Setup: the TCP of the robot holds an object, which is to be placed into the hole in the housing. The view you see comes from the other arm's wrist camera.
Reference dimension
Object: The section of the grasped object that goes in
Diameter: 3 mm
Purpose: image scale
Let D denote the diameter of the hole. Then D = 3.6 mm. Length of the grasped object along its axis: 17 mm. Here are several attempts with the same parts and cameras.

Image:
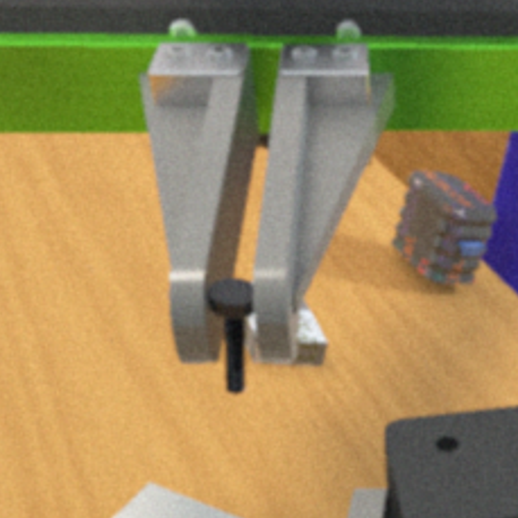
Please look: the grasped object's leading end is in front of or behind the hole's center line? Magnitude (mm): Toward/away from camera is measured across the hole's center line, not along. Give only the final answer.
behind, 16.4 mm
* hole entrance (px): [447, 443]

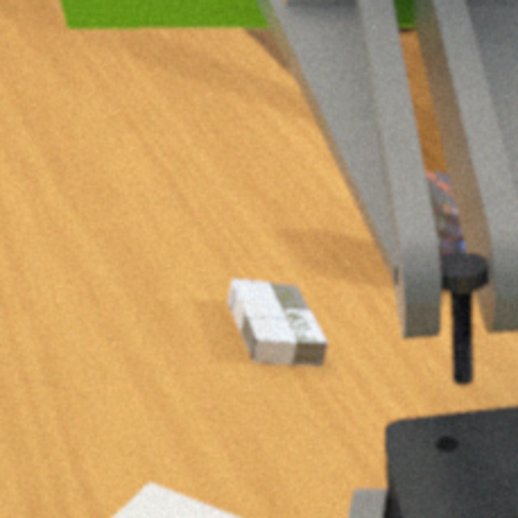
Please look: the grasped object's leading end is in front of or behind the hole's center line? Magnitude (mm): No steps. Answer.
in front, 0.6 mm
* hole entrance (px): [447, 443]

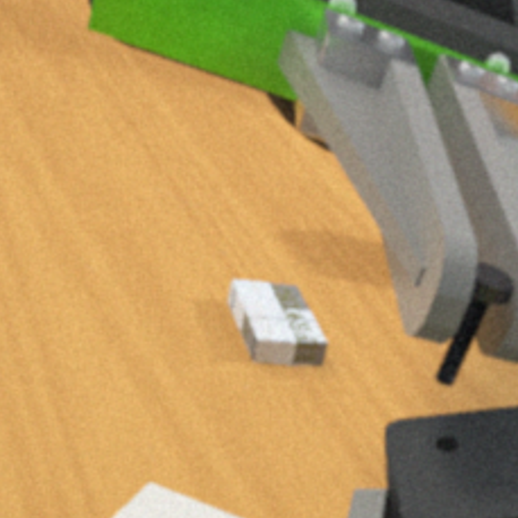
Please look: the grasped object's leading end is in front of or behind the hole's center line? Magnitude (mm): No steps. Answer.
behind, 3.1 mm
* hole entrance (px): [447, 443]

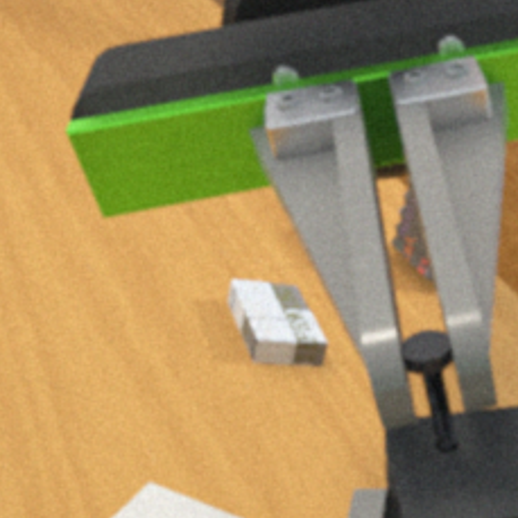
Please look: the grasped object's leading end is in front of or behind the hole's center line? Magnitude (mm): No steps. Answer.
0.0 mm
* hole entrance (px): [447, 443]

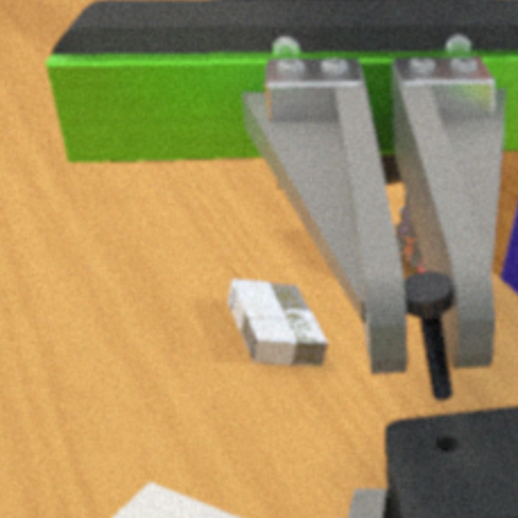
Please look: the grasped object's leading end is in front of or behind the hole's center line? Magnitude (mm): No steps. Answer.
in front, 2.5 mm
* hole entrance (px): [447, 443]

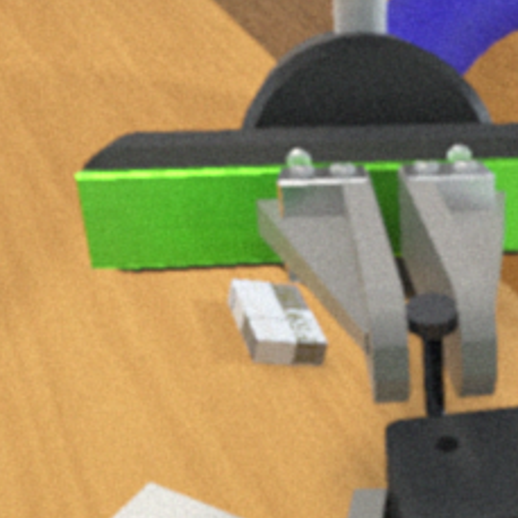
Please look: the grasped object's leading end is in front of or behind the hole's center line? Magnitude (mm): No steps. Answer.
in front, 1.5 mm
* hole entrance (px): [447, 443]

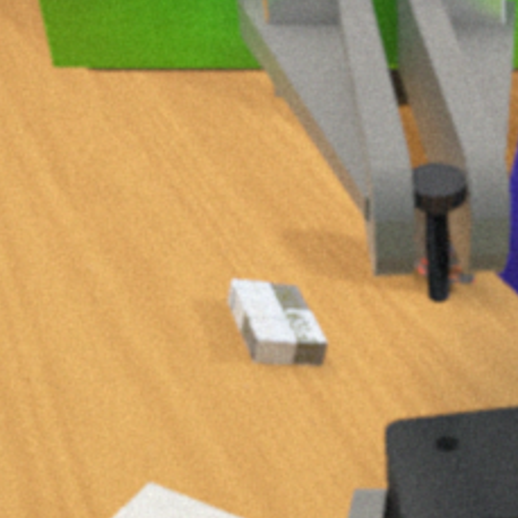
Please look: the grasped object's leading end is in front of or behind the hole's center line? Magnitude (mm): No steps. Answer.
behind, 0.1 mm
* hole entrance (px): [447, 443]

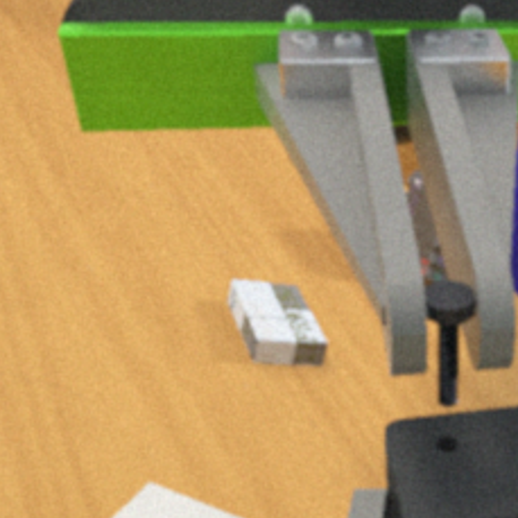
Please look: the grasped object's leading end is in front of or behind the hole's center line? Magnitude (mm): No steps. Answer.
0.0 mm
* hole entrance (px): [447, 443]
